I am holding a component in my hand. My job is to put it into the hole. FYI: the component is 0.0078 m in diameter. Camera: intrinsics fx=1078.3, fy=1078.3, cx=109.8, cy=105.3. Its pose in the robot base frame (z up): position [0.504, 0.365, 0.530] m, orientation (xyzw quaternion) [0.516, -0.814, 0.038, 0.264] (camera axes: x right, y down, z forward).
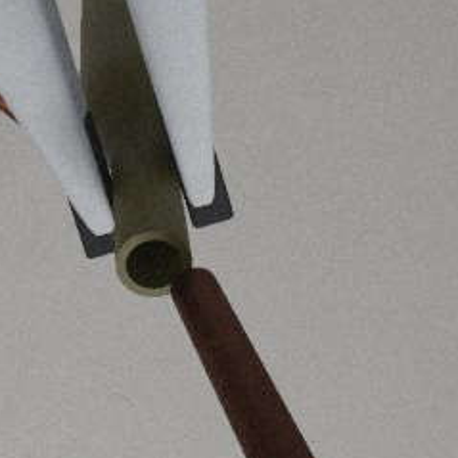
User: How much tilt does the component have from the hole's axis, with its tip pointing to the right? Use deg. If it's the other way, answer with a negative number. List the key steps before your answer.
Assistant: Tip at [194, 288]
30 mm back along its center line: [255, 409]
If it were straight, that would be at [214, 414]
The difference has a component of 41.7 px to the right
At about 7.48 px/mm, that's 41.7 / 7.48 = 5.6 mm
Its rear end leans asin(5.6 / 30) = 11° that way, so its tip points to the left
Answer: -11
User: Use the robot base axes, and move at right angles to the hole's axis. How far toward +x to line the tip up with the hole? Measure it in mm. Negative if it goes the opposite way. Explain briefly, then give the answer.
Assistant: Move to the right ≈ -5.8 mm, along [-0.20, -0.86, 0.47]
Move away from the viewer ≈ -4.8 mm, along [-0.98, 0.17, -0.10]
x: -5.8 × -0.2 + -4.8 × -0.98 = 5.9 mm
Answer: 5.9
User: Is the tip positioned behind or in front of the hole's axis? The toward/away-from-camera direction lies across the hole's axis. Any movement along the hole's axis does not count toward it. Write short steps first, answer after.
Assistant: Tip at [194, 288], hole at [154, 264]
Gap along the axis ≈ 0.9 mm
Pushed straight in, it lands at [193, 285]
Its miss has a component of 25.6 px away from the viewer
Scale that way ≈ 5.33 px/mm
Offset = 25.6 / 5.33 = 4.8 mm
Answer: Behind
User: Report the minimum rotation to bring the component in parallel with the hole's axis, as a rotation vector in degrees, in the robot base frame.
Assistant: [-10, 3, -1]
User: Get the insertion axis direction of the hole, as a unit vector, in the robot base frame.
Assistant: [0.00, -0.48, -0.88]
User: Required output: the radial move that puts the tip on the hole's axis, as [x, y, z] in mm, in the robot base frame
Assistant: [5.9, 4.1, -2.3]
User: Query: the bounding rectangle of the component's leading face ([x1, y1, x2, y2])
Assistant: [170, 267, 217, 309]
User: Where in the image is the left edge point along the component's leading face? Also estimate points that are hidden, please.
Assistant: [170, 294]
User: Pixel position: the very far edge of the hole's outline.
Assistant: [157, 288]
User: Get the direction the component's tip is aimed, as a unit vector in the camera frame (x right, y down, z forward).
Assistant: [-0.20, -0.39, 0.90]
